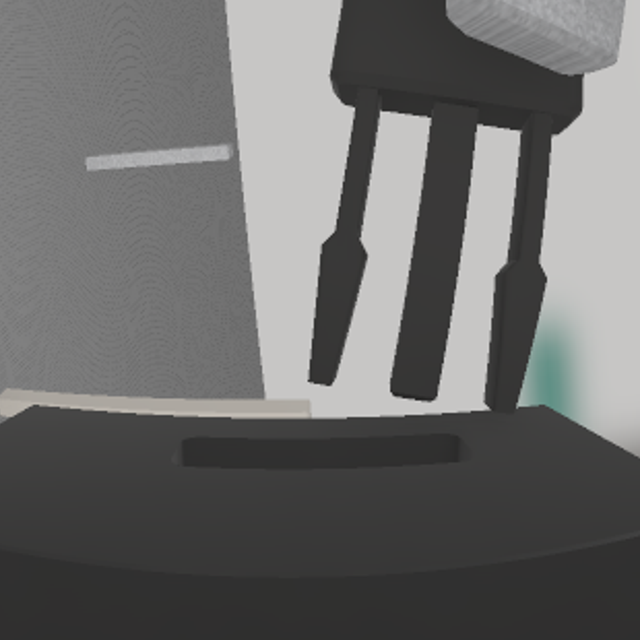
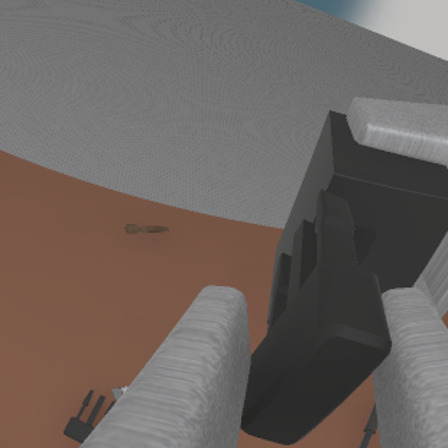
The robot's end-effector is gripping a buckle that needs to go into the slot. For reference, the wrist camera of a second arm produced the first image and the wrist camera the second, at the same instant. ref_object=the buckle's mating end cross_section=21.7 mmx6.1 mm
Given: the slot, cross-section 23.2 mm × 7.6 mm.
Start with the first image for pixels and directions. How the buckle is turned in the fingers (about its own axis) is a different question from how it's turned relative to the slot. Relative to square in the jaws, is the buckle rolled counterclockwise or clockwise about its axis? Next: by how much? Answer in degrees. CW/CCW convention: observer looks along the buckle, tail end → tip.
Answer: clockwise, 27°

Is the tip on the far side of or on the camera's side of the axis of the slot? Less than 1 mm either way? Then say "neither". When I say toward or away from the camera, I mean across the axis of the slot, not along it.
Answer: far side

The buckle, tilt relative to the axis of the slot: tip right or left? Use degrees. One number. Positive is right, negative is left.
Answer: -10

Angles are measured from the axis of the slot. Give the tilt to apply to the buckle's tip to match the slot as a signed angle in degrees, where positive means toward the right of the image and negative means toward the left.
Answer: +10°

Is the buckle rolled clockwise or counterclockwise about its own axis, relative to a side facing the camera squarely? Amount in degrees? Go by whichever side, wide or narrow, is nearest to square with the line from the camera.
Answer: counterclockwise, 4°

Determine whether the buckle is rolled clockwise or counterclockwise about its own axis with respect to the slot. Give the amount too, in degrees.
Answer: clockwise, 10°

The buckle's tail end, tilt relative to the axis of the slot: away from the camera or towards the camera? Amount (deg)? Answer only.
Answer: away, 5°

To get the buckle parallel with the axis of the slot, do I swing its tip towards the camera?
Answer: no
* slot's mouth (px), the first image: [323, 452]
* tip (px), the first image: [411, 395]
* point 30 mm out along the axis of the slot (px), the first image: [323, 72]
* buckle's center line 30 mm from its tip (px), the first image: [455, 96]
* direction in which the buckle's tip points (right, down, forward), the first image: [-0.18, 0.97, -0.17]
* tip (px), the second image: [311, 231]
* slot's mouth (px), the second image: [344, 263]
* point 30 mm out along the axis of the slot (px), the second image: [352, 374]
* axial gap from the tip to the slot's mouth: 2 mm
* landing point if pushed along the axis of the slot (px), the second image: [312, 226]
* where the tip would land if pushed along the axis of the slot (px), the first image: [410, 414]

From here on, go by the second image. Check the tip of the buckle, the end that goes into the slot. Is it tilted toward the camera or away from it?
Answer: Away from it

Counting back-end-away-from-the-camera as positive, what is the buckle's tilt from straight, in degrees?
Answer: -11 degrees
